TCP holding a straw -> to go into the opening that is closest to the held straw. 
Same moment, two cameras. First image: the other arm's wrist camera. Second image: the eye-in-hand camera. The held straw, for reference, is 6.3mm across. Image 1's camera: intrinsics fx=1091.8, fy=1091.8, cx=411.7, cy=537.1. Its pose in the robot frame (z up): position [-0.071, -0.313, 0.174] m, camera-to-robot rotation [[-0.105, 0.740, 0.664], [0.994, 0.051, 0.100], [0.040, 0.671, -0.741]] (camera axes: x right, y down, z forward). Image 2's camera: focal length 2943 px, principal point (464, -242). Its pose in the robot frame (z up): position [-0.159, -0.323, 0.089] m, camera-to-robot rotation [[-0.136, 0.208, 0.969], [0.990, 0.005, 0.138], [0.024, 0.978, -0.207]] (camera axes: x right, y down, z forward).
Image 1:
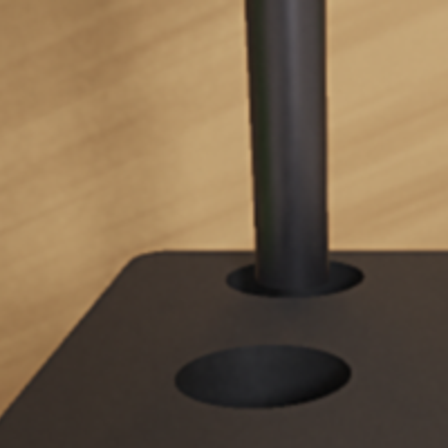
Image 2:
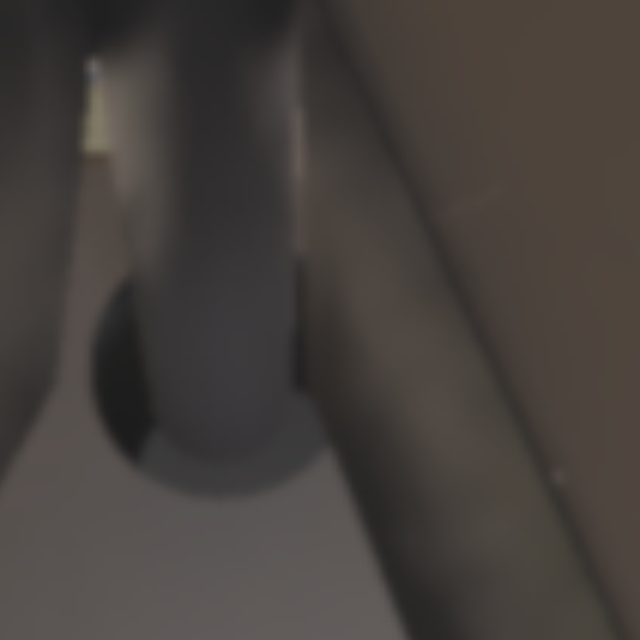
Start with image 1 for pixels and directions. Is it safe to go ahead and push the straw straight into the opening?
Yes. It's lined up and straight, so push it straight in.

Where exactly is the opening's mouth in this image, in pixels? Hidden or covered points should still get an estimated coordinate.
(295, 277)

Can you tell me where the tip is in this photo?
(292, 279)

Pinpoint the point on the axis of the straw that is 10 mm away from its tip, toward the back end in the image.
(289, 157)

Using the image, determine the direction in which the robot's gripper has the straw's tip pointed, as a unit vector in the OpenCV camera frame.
[-0.03, 0.87, 0.49]

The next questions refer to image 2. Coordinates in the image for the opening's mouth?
(224, 363)

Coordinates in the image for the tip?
(221, 392)

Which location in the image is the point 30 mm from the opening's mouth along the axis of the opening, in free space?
(190, 169)

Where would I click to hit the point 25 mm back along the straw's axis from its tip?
(212, 244)

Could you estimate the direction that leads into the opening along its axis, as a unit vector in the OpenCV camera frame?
[-0.03, 0.42, 0.91]

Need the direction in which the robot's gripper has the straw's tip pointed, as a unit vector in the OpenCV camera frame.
[-0.06, 0.41, 0.91]

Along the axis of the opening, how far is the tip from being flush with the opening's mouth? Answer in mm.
0 mm

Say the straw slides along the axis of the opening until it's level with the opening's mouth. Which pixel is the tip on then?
(221, 393)

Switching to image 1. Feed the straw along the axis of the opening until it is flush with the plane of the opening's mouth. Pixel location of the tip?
(292, 281)

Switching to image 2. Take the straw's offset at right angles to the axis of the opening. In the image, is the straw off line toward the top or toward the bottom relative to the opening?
Toward the bottom
